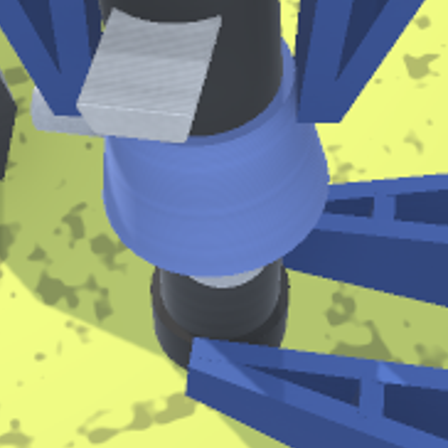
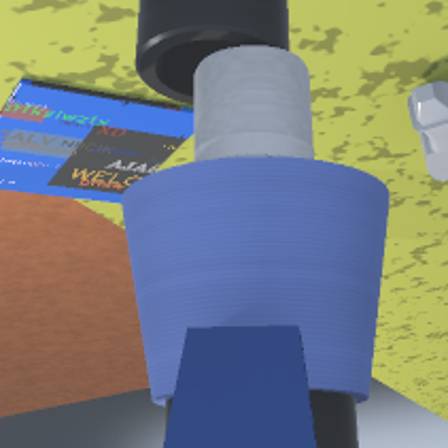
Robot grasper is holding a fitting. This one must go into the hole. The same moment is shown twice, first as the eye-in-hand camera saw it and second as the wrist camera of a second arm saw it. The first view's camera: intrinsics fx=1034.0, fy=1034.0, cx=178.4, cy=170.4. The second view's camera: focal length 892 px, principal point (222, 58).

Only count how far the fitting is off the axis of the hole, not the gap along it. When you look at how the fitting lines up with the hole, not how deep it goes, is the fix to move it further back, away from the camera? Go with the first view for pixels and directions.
Yes
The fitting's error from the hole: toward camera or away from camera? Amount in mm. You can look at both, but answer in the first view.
Toward camera, 4.2 mm.
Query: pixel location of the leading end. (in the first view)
(224, 248)
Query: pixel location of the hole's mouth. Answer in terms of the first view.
(219, 223)
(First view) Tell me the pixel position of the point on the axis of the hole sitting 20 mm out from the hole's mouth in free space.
(219, 121)
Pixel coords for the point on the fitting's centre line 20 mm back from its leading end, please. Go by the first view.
(210, 148)
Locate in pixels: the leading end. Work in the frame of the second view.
(251, 70)
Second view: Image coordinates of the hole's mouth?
(212, 70)
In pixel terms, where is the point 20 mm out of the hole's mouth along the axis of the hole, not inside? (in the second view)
(209, 255)
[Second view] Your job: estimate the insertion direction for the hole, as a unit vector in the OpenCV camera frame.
[0.01, -0.85, 0.52]
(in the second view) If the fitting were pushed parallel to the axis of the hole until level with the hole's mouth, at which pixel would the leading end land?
(251, 65)
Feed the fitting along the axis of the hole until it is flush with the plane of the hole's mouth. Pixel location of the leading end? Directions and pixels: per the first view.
(224, 251)
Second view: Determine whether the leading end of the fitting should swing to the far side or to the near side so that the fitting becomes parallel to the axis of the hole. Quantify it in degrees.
Far side, 4 degrees
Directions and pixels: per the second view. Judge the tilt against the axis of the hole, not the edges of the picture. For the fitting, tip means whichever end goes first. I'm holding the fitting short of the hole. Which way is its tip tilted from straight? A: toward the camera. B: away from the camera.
A
